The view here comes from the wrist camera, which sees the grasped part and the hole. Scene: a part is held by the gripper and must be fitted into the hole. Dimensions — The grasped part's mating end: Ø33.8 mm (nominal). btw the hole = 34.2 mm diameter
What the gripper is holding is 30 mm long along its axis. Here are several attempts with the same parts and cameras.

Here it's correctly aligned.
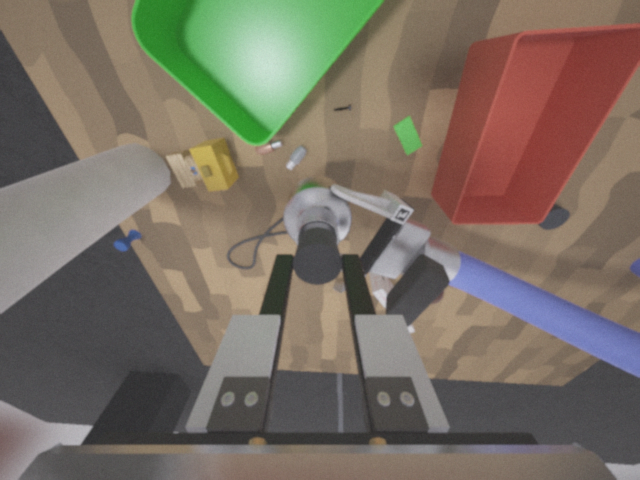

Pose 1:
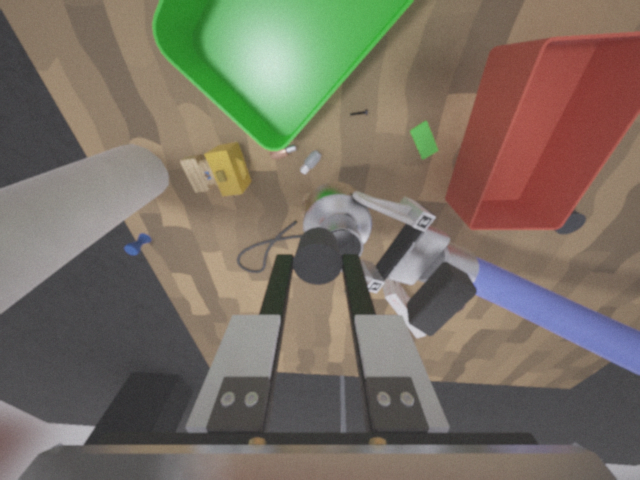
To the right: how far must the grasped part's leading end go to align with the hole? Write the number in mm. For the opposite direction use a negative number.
19
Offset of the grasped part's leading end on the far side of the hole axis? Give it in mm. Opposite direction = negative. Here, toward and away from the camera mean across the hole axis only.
-7

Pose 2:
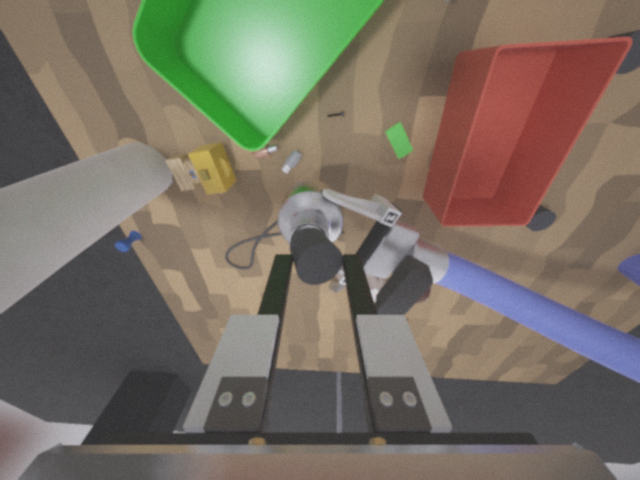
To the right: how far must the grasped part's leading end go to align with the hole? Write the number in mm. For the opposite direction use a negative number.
1
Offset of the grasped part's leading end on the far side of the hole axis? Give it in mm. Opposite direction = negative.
-7

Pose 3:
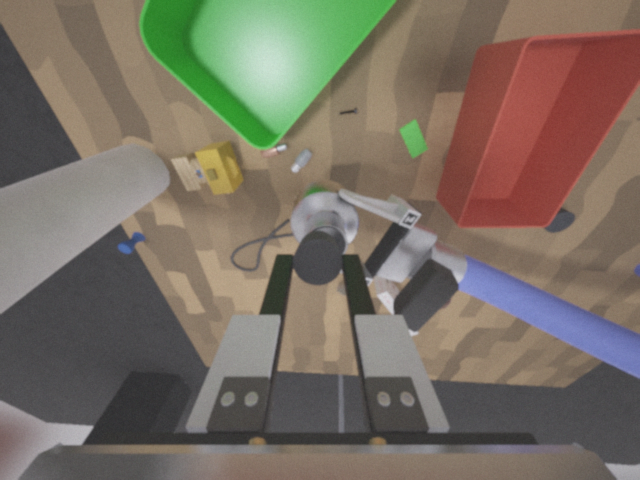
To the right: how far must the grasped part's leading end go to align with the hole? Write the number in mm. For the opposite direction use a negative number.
7
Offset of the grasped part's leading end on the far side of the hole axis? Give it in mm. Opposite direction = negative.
0

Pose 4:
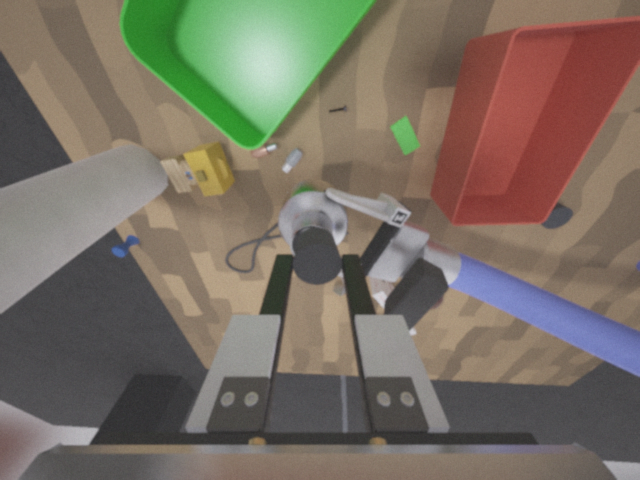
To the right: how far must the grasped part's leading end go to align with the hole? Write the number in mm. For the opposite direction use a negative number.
-3
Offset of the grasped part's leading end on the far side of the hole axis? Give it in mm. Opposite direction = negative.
-2

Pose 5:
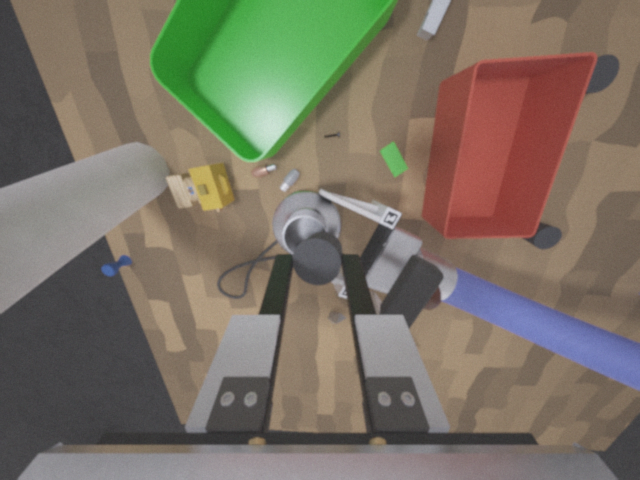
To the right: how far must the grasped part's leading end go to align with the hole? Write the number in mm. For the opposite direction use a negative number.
-16
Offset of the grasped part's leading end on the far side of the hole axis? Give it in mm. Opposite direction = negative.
9

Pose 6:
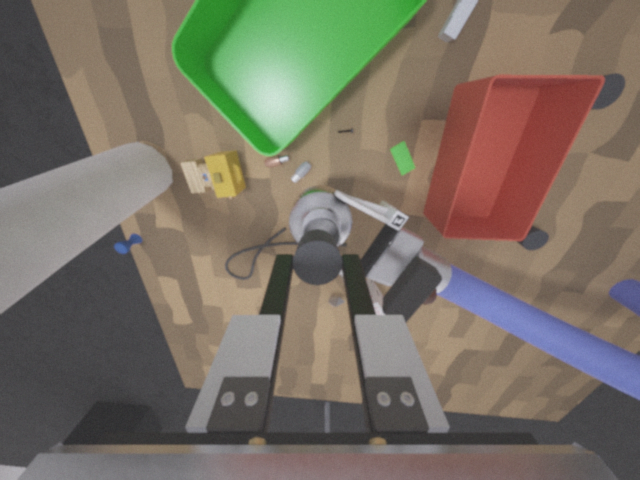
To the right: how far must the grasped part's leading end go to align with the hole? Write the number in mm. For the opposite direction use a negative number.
4
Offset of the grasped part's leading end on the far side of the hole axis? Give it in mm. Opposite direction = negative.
0

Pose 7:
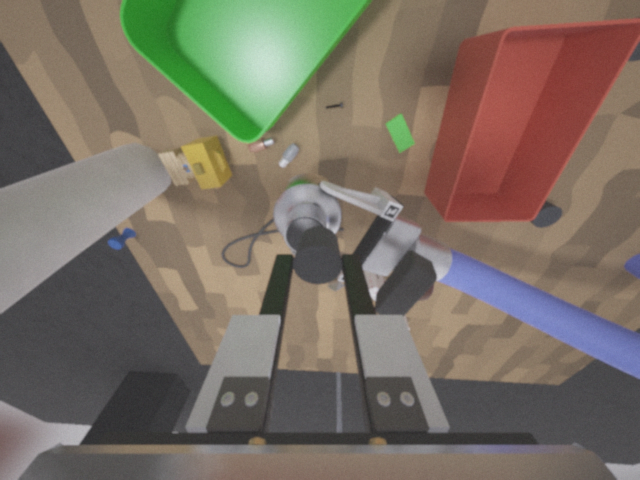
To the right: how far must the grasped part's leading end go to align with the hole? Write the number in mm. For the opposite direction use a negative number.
-11
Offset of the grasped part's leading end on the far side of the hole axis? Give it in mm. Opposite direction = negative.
1
